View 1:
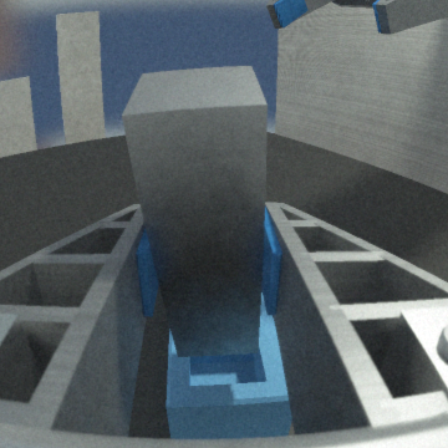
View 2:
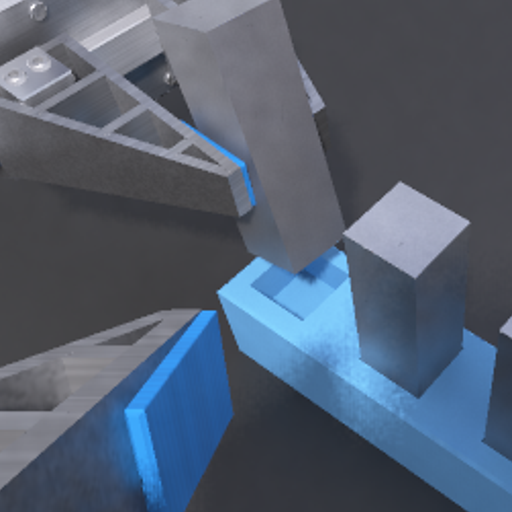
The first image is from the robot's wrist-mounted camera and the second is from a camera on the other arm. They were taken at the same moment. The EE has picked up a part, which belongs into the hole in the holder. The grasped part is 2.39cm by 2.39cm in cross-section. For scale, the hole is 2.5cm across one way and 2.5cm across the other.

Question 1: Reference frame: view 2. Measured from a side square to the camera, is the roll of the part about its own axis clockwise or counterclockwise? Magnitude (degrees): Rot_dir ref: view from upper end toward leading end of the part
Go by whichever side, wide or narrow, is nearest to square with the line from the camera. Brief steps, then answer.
Across its leading end, its midline runs from [271, 263] to [323, 224]
Square to the camera, that would run from [263, 254] to [332, 232]
So it's rolled about 31° counterclockwise
Answer: counterclockwise, 31°

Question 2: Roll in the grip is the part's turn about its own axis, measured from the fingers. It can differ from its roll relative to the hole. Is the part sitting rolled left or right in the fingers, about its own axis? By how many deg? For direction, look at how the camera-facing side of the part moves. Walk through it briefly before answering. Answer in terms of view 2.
Across its leading end, its midline runs from [271, 263] to [323, 224]
Square in the fingers, that would run from [271, 263] to [323, 224]
So it's rolled about 0°
Answer: 0°

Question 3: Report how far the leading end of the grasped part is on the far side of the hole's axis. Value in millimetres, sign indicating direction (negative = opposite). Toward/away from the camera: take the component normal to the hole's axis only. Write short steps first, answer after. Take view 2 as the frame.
View 2: leading end at [297, 243], hole at [300, 280]
View 1: leading end at [216, 323], hole at [225, 357]
Let g be the gap along the axis, d the offset away from view 2's camera, and s the offset to the right in view 2
s ≈ 2.0 mm
In view 2 it looks 12.0 mm out along the axis: 0.64 g + 0.77 d = 12.0
In view 1 it looks 10.7 mm out along the axis: 0.71 g - 0.59 d + 0.37 s = 10.7
Solving: g = 16.0 mm, d = 2.3 mm
Answer: 2.3

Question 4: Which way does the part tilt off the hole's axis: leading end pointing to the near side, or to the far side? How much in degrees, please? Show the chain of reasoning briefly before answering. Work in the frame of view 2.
Leading end at [297, 243]
50 mm back along its center line: [247, 98]
If it were straight, that would be at [269, 119]
The difference has a component of 29.8 px to the far side
At about 2.41 px/mm, that's 29.8 / 2.41 = 12.4 mm
Its upper end leans asin(12.4 / 50) = 14° that way, so its leading end points to the near side
Answer: near side, 14°

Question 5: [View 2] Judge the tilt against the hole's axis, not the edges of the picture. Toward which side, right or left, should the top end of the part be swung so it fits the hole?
right

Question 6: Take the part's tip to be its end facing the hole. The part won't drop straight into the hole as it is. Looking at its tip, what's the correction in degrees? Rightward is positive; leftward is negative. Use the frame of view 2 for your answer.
-6°
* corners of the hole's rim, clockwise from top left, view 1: [188, 334], [255, 332], [267, 381], [189, 385]
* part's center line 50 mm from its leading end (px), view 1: [204, 191]
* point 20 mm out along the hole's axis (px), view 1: [226, 311]
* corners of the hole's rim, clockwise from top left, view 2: [249, 285], [298, 242], [350, 275], [302, 321]
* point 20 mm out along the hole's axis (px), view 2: [291, 241]
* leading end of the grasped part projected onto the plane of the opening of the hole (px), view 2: [304, 274]
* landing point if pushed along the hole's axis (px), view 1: [216, 358]

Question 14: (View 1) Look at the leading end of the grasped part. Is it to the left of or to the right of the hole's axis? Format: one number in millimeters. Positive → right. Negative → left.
-2.9
